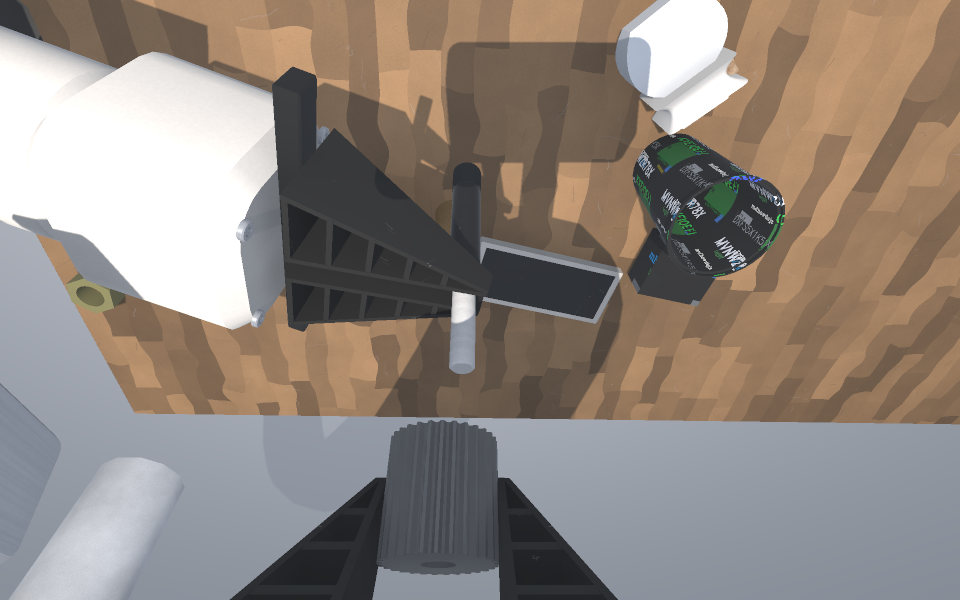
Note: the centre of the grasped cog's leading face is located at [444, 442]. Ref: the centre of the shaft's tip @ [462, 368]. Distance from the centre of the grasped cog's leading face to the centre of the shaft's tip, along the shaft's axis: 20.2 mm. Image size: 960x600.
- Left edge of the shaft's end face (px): [451, 368]
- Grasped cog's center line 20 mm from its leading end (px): [439, 544]
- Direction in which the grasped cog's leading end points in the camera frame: [0.00, -0.79, 0.62]
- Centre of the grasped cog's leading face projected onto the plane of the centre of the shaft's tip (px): [448, 360]
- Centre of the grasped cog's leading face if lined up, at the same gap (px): [459, 448]
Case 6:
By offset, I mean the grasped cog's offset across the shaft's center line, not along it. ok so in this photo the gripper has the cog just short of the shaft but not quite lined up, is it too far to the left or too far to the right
too far to the left
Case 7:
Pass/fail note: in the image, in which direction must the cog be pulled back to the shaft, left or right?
Right
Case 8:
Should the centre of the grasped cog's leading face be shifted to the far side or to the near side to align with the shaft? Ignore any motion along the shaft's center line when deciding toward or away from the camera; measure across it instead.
Far side
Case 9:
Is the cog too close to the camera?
Yes.
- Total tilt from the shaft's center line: 0.0 degrees
